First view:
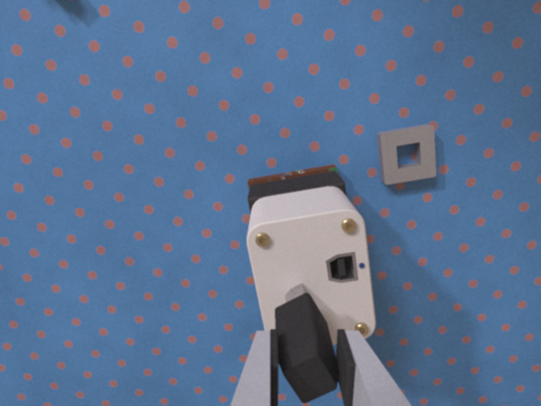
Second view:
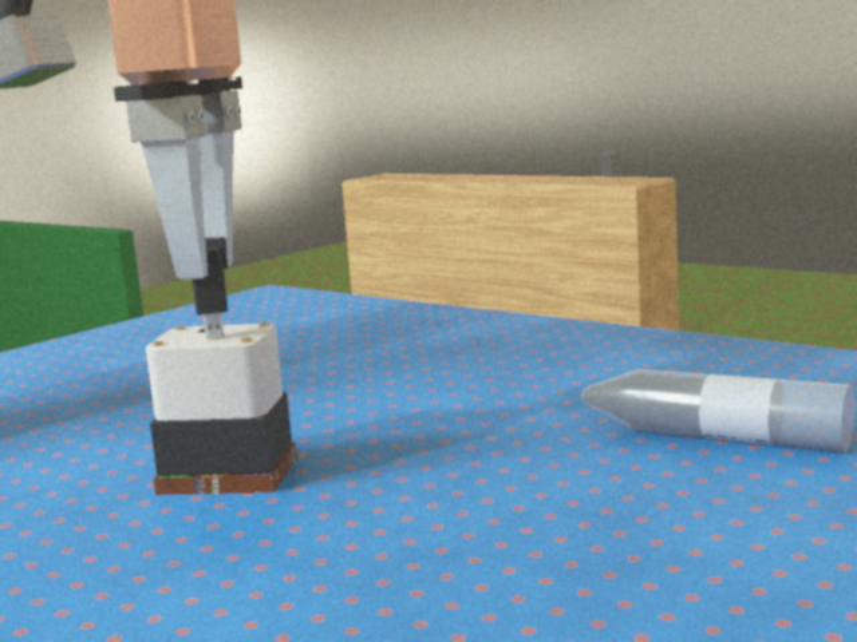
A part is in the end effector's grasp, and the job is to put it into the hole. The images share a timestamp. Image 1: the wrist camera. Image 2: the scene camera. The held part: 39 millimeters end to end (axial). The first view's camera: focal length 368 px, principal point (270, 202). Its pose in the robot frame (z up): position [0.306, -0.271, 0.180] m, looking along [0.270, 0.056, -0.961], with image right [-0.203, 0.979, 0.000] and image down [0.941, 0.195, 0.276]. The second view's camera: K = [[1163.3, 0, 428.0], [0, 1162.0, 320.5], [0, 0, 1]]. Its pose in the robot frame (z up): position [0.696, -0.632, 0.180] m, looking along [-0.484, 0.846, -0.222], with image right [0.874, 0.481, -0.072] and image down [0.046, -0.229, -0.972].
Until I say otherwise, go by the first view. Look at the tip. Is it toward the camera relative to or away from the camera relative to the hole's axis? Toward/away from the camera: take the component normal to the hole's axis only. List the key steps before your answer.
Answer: The first view: tip at (298, 296), hole at (341, 268)
The second view: tip at (215, 338), hole at (209, 330)
Let g be the gap along the axis, d the offset away from the first view's camera, and s the offset to the right in the first view
s ≈ -16.9 mm
In the first view it looks 3.4 mm out along the axis: 0.47 g + 0.87 d + 0.12 s = 3.4
In the second view it looks -3.6 mm out along the axis: 0.98 g - 0.05 d + 0.21 s = -3.6
Solving: g = 0.3 mm, d = 6.1 mm
Final answer: away

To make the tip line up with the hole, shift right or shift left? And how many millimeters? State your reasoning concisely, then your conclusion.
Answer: Tip at (298, 296), hole at (341, 268)
Gap along the axis ≈ 0.2 mm
Pushed straight in, it lands at (298, 296)
Its miss has a component of 49.4 px left
Scale that way ≈ 2.93 px/mm
Offset = 49.4 / 2.93 = 16.9 mm
Final answer: right, 16.9 mm

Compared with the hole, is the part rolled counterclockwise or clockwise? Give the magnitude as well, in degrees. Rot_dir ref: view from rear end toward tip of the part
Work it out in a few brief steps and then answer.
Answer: Across its tip, its midline runs from (289, 300) to (307, 291)
Matched to the hole, that would run from (287, 297) to (308, 294)
So it's rolled about 20° counterclockwise
Final answer: counterclockwise, 20°
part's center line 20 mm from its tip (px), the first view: (303, 331)
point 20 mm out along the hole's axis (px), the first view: (355, 299)
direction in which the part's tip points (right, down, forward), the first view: [0.00, -0.27, 0.96]
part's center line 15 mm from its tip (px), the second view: (211, 304)
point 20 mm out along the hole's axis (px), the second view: (204, 287)
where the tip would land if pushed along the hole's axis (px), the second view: (215, 338)

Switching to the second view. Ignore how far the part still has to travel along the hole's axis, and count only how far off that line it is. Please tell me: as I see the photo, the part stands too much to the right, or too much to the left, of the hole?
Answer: Too much to the right

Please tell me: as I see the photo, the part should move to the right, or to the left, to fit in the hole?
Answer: To the left
